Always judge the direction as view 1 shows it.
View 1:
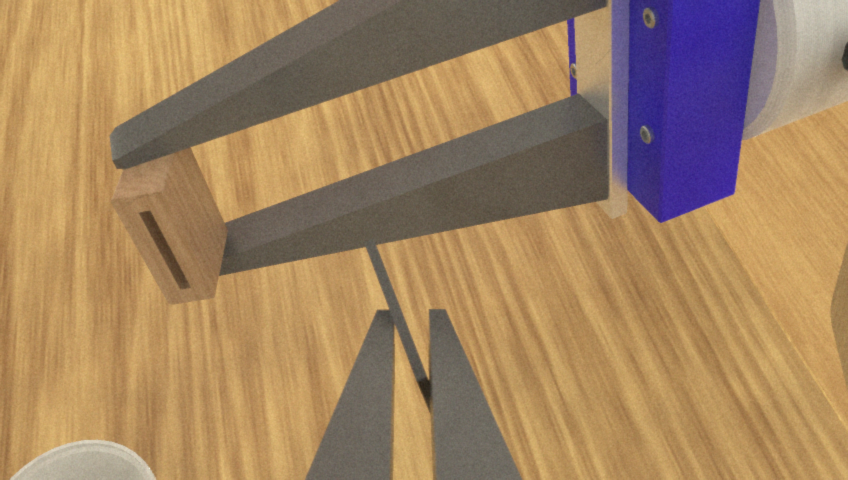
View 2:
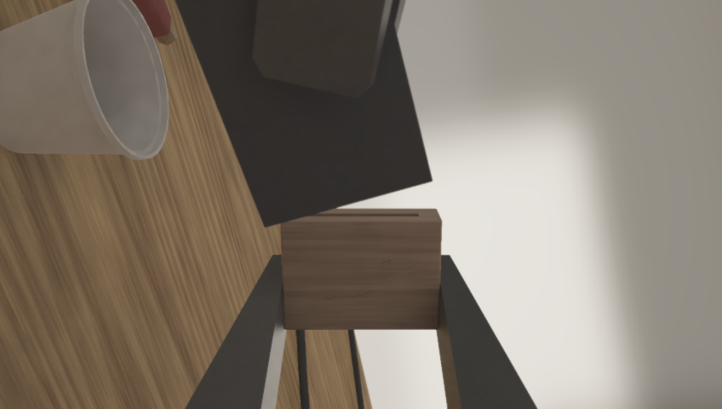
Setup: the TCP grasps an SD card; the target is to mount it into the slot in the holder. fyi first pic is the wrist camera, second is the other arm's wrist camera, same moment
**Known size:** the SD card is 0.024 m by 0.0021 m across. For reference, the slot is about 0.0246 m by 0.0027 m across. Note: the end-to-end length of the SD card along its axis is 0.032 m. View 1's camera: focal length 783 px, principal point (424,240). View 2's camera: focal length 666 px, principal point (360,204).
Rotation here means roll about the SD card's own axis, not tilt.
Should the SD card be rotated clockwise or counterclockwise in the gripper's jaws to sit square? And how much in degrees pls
9 deg clockwise
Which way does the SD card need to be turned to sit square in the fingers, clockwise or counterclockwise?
clockwise
